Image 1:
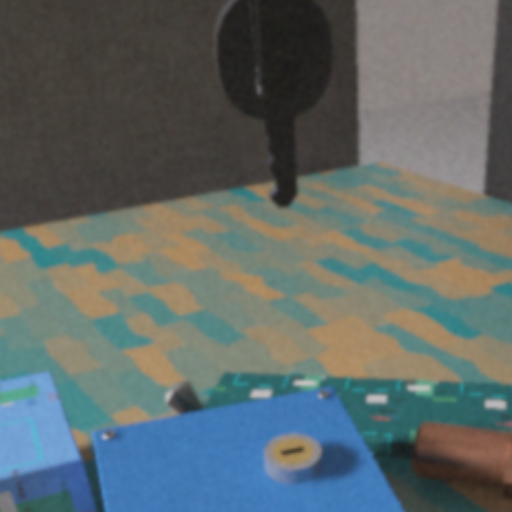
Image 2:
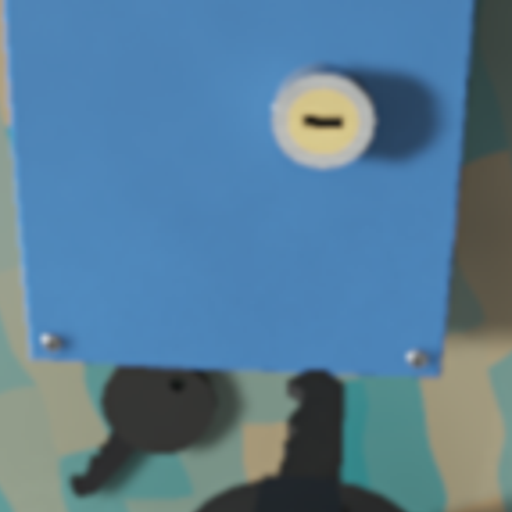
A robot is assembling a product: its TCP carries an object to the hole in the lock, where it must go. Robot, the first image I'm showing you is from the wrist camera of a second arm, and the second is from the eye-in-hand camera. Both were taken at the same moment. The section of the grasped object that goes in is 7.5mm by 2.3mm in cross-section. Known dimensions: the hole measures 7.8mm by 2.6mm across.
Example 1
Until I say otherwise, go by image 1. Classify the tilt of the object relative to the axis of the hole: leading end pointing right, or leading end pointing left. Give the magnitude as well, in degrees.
right, 1 deg

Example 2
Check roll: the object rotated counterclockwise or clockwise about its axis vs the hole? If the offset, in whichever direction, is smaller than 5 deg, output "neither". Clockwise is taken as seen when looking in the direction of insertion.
neither

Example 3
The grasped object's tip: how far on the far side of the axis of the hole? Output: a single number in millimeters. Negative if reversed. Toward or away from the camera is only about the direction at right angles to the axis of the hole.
-0.3

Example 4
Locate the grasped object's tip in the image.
[283, 205]

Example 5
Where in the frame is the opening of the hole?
[292, 451]

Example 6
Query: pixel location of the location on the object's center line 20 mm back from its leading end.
[278, 125]

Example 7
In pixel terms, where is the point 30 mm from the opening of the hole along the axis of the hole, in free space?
[289, 376]

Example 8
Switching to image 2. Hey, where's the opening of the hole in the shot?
[323, 121]

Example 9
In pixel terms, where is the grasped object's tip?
[317, 375]

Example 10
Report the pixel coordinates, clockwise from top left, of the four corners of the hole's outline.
[302, 114], [344, 116], [343, 129], [302, 127]

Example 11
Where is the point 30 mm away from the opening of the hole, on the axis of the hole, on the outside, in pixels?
[320, 192]

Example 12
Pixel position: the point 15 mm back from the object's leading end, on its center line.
[311, 450]

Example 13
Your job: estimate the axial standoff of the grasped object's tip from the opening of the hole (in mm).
83.2 mm

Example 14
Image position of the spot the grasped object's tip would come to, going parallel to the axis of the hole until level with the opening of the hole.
[325, 123]

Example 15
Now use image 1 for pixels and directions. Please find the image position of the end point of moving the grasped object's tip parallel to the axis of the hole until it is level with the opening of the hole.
[294, 451]
